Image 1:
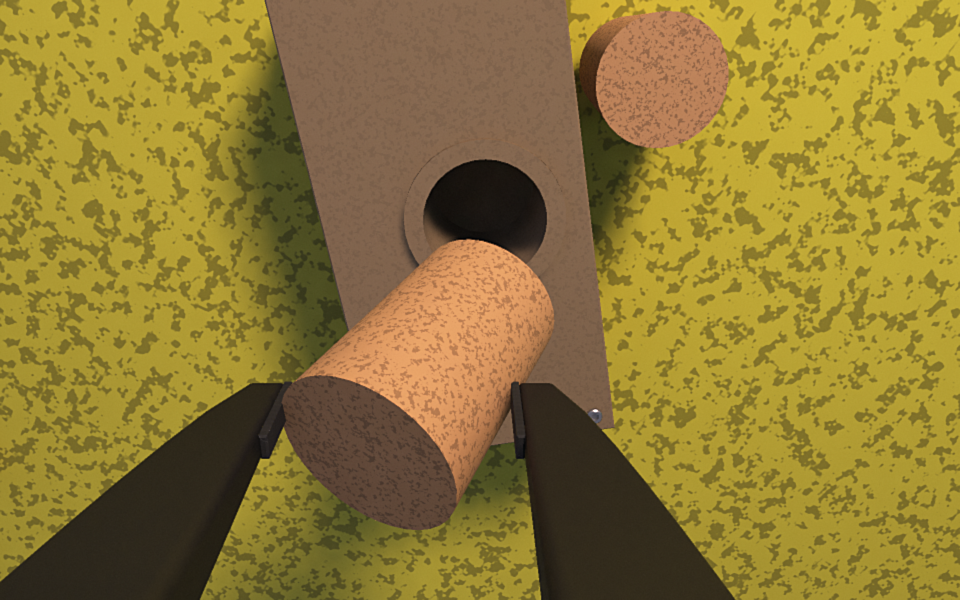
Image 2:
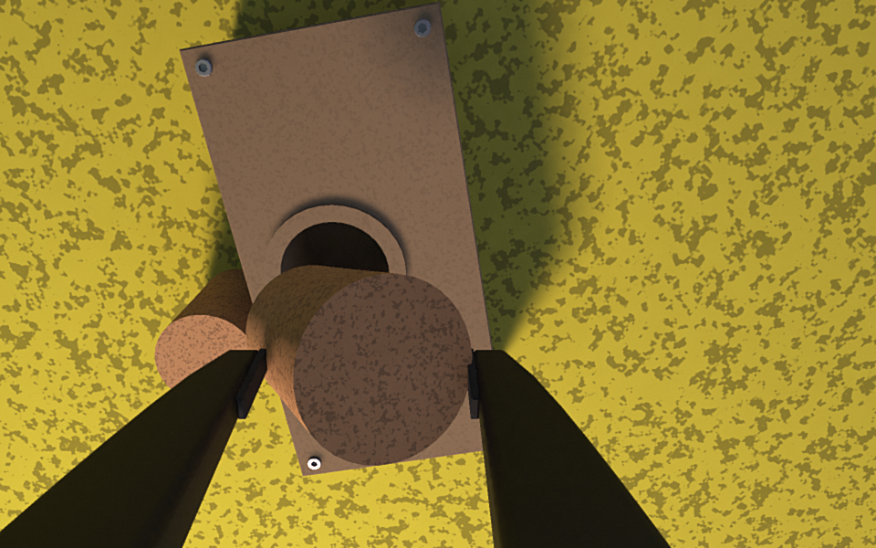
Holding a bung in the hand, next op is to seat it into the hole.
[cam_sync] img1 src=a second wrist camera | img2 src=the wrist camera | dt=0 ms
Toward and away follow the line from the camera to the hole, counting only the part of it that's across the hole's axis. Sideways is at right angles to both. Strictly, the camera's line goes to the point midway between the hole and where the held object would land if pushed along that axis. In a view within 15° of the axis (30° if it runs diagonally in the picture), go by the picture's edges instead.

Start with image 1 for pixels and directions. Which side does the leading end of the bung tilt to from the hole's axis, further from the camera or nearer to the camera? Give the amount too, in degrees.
nearer, 15°
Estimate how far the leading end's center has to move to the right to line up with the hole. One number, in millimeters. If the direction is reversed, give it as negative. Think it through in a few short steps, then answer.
Leading end at (485, 303), hole at (485, 221)
Gap along the axis ≈ 45.8 mm
Pushed straight in, it lands at (482, 237)
Its miss has a component of 3.5 px to the left
Scale that way ≈ 3.87 px/mm
Offset = 3.5 / 3.87 = 0.9 mm
So: 0.9
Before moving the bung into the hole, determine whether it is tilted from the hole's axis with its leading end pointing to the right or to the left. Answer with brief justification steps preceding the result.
Leading end at (485, 303)
30 mm back along its center line: (411, 398)
If it were straight, that would be at (489, 371)
The difference has a component of 81.7 px to the left
At about 5.86 px/mm, that's 81.7 / 5.86 = 13.9 mm
Its tail end leans asin(13.9 / 30) = 28° that way, so its leading end points to the right
So: right
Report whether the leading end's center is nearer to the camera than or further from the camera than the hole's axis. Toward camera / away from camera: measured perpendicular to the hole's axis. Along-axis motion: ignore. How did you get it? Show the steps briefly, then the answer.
Image 1: leading end at (485, 303), hole at (485, 221)
Image 2: leading end at (311, 329), hole at (335, 274)
Let g be the gap along the axis, d the offset away from image 1's camera, and s the offset to the right in image 1
s ≈ -0.9 mm
In image 1 it looks 16.6 mm out along the axis: 0.27 g + 0.96 d + 0.01 s = 16.6
In image 2 it looks 13.9 mm out along the axis: 0.39 g - 0.84 d + 0.38 s = 13.9
Solving: g = 45.9 mm, d = 4.4 mm
So: further
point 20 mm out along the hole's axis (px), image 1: (486, 244)
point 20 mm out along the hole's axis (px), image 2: (325, 301)
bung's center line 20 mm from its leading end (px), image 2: (340, 345)
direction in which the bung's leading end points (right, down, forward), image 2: [-0.45, -0.08, 0.89]
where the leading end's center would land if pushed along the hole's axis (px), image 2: (336, 259)
